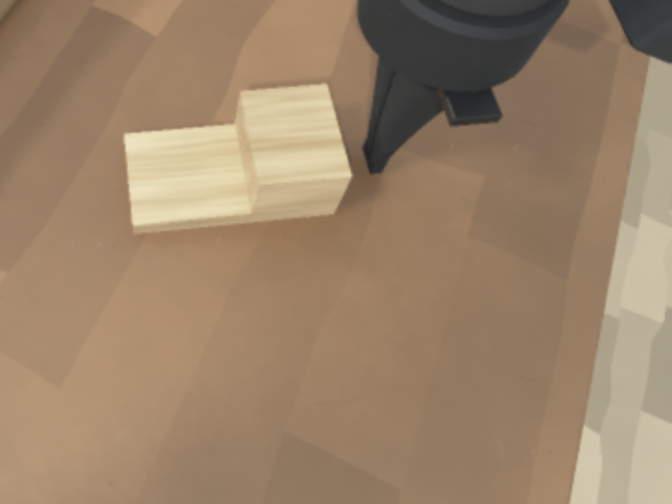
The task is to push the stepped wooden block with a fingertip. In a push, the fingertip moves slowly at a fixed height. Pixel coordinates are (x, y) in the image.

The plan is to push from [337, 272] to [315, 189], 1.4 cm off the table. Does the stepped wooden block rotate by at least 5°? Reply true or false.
true
